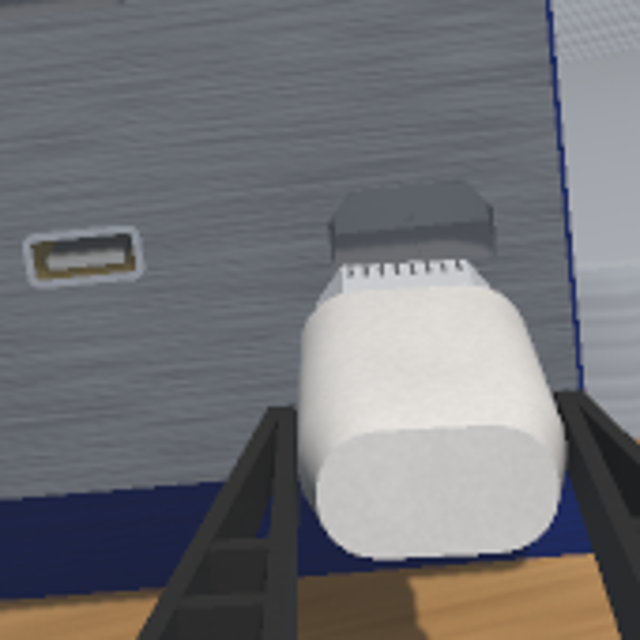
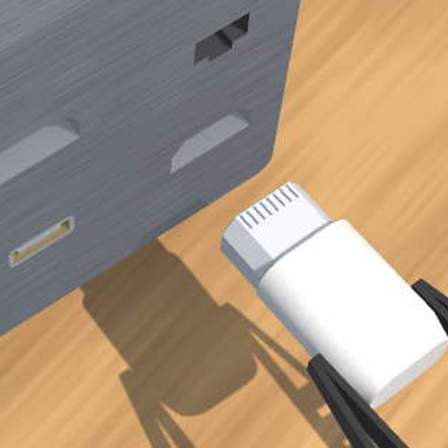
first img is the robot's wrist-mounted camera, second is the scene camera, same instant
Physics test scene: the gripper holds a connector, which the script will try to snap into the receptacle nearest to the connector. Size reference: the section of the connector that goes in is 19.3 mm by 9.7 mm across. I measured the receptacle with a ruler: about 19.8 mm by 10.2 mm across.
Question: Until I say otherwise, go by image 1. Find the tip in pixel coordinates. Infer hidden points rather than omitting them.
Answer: (405, 304)

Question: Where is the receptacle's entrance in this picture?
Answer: (410, 224)

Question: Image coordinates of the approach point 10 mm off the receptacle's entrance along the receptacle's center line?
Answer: (413, 256)

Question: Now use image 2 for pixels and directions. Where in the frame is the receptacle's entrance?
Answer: (211, 136)

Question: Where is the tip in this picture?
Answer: (259, 211)

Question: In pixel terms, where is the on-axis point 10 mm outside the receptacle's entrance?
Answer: (241, 173)

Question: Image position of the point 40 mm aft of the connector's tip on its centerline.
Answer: (398, 362)

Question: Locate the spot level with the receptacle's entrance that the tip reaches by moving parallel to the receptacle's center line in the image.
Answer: (205, 145)

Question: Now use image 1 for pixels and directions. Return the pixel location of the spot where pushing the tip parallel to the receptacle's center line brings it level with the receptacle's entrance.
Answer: (401, 243)

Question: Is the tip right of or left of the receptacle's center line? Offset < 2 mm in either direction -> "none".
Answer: none

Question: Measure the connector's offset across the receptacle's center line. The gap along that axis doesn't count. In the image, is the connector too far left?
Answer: Yes

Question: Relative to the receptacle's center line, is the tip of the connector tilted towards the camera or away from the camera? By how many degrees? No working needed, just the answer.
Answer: Away, 3°

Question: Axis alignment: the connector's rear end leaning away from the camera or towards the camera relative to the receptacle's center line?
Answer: Towards

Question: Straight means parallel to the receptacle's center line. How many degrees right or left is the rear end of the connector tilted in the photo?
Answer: 2° right.

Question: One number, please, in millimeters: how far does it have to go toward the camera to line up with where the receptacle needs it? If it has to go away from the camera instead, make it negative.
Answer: +2.4 mm

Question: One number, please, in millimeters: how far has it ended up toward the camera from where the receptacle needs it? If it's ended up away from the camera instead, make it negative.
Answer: -2.4 mm

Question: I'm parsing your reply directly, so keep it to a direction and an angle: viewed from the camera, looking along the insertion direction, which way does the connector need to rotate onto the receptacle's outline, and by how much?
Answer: counterclockwise 3°

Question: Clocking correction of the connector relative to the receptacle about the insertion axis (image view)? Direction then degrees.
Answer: CCW 3 deg

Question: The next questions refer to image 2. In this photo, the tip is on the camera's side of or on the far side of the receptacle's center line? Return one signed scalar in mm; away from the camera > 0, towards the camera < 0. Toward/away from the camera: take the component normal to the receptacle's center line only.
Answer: 1.7

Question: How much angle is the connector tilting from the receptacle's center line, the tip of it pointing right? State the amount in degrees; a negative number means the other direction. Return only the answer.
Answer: -3

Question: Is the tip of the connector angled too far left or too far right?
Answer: Too far left
